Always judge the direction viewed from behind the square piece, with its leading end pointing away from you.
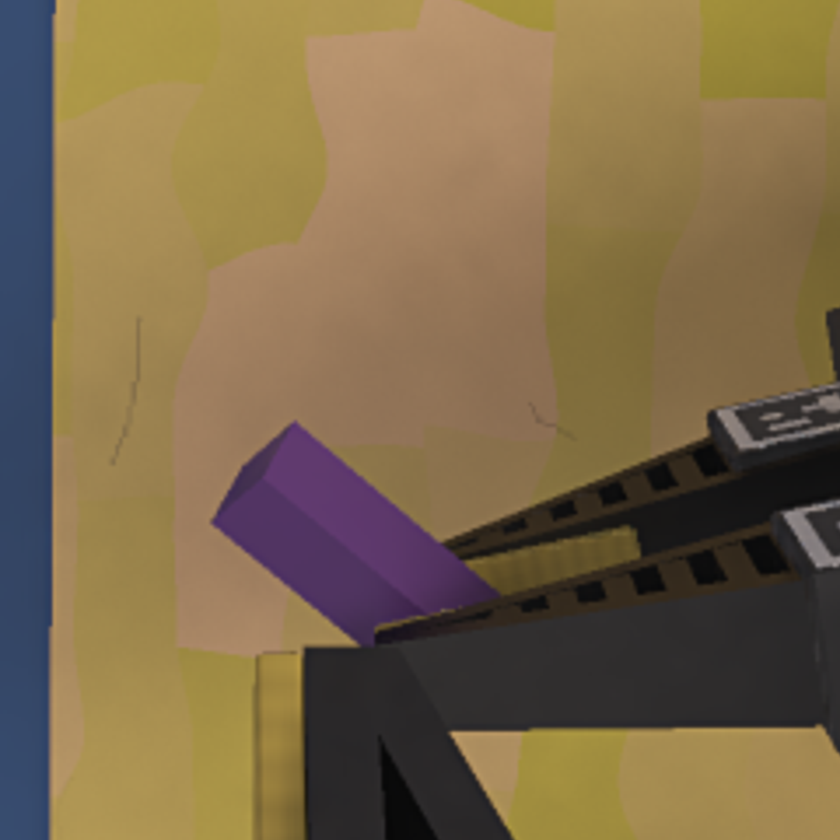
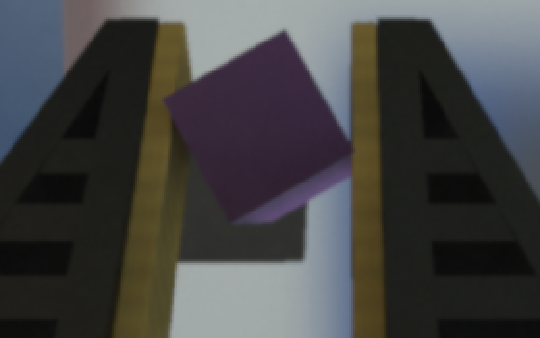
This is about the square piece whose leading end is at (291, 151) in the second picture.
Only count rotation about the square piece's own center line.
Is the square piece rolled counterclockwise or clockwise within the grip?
counterclockwise
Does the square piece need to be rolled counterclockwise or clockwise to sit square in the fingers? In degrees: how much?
clockwise, 29.7°
